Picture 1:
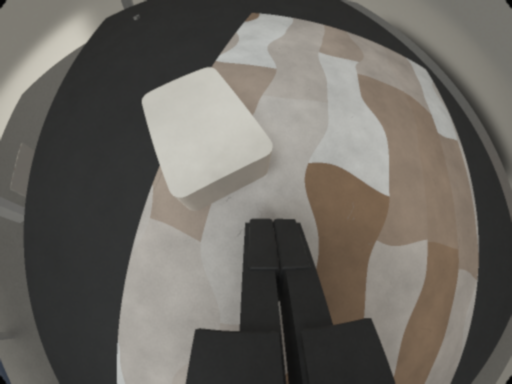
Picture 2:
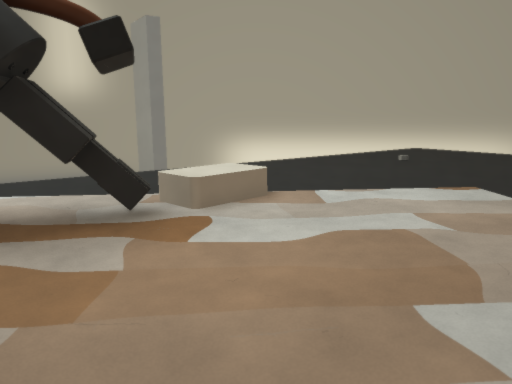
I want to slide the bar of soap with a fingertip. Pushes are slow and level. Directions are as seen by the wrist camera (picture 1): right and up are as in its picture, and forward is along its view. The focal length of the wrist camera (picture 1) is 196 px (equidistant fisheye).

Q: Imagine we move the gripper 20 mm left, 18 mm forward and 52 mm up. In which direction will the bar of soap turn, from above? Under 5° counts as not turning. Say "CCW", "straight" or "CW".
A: CCW

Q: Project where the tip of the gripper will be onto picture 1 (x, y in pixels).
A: [233, 139]

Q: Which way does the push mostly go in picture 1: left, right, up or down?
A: up

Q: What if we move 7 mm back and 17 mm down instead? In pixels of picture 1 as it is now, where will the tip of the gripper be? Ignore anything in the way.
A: [272, 275]

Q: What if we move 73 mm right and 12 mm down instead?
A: [393, 248]

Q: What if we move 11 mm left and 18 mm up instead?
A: [248, 200]
